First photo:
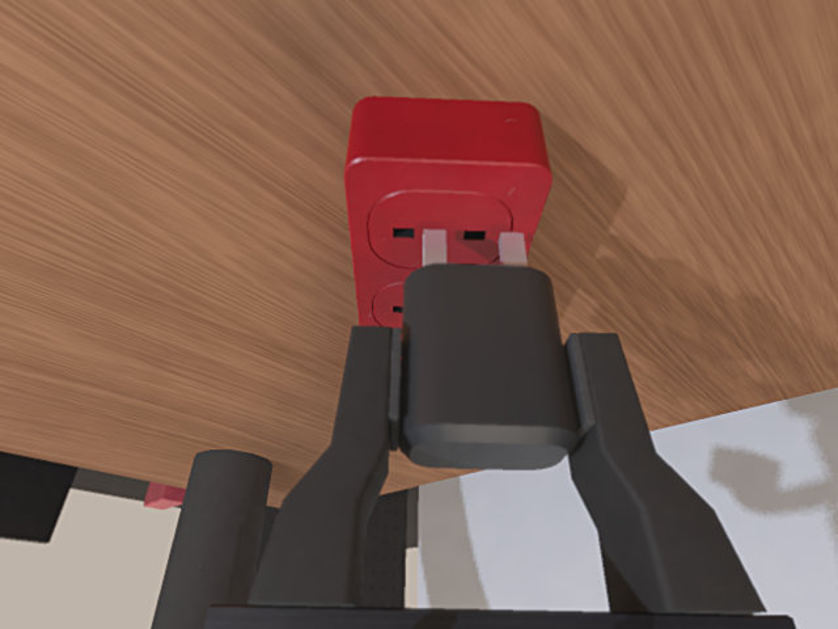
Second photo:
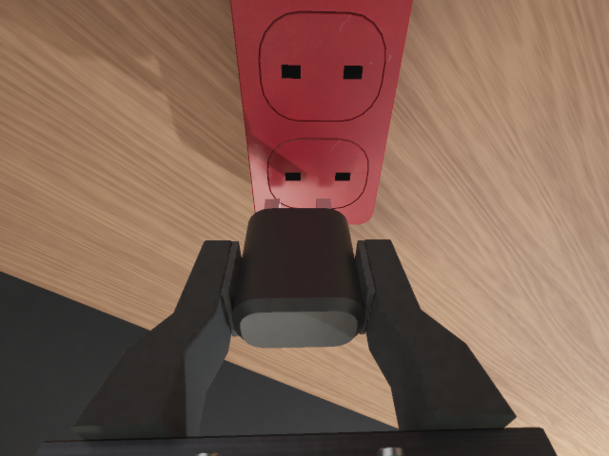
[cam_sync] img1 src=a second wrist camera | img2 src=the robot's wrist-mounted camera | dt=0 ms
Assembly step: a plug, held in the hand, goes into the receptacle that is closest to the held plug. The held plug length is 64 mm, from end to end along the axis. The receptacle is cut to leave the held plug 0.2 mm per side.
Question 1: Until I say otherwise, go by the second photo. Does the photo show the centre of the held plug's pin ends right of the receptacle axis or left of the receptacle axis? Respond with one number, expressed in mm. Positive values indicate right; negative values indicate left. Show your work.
Tip at (297, 201), receptacle at (317, 176)
Gap along the axis ≈ 7.4 mm
Pushed straight in, it lands at (297, 192)
Its miss has a component of 20.8 px left
Scale that way ≈ 2.23 px/mm
Offset = 20.8 / 2.23 = 9.3 mm
Final answer: -9.3

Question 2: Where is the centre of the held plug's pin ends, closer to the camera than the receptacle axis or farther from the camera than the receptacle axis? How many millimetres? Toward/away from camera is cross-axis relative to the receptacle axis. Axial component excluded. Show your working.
The second photo: tip at (297, 201), receptacle at (317, 176)
The first photo: tip at (472, 234), receptacle at (439, 234)
Let g be the gap along the axis, d the offset away from the second photo's camera, and s the offset to the right in the second photo
s ≈ -9.3 mm
In the second photo it looks 9.9 mm out along the axis: 0.51 g + 0.86 d + 0.05 s = 9.9
In the first photo it looks 0.4 mm out along the axis: 0.74 g - 0.68 d - 0.02 s = 0.4
Solving: g = 7.4 mm, d = 7.7 mm
Final answer: Farther, 7.7 mm

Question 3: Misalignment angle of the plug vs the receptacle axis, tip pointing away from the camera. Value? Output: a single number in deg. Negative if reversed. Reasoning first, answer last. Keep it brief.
Tip at (297, 201)
50 mm back along its center line: (298, 291)
If it were straight, that would be at (298, 291)
The difference has a component of 0.0 px closer to the camera
At about 1.98 px/mm, that's 0.0 / 1.98 = 0.0 mm
Its rear end leans asin(0.0 / 50) = 0° that way
Final answer: 0
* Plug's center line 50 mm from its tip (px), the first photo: (482, 395)
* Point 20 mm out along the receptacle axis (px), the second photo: (320, 203)
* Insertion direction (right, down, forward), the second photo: [-0.03, -0.66, 0.75]
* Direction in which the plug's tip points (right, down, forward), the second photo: [-0.03, -0.66, 0.75]
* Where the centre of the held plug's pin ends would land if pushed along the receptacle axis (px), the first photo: (471, 216)
